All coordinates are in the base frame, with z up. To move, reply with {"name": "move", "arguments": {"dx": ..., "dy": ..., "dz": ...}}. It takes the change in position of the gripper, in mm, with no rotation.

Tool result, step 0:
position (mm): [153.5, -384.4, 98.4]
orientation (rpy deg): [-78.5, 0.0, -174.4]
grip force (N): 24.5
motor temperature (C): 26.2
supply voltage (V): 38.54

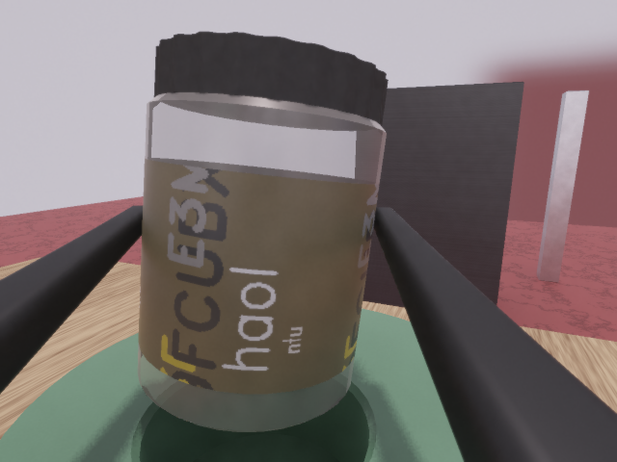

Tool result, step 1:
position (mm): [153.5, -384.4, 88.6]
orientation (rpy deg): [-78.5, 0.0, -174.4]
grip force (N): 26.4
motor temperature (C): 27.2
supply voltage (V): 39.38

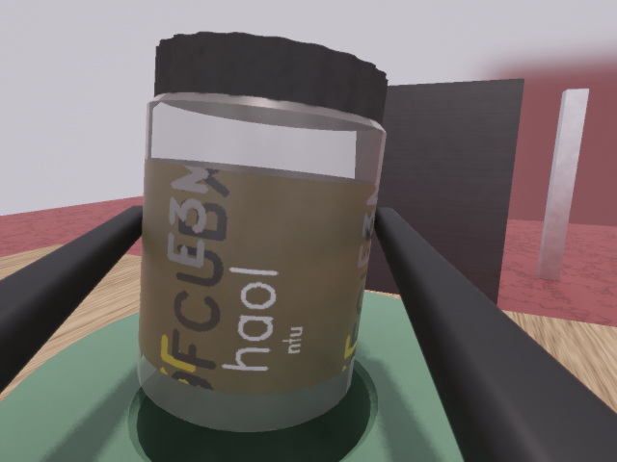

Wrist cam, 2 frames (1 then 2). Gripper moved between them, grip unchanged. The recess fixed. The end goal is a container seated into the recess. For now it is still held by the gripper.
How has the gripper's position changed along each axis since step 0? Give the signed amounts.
[0.0, 0.0, -9.8]
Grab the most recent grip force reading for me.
26.4 N
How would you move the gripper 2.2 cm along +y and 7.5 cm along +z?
{"name": "move", "arguments": {"dx": 0.0, "dy": 22.0, "dz": 75.0}}
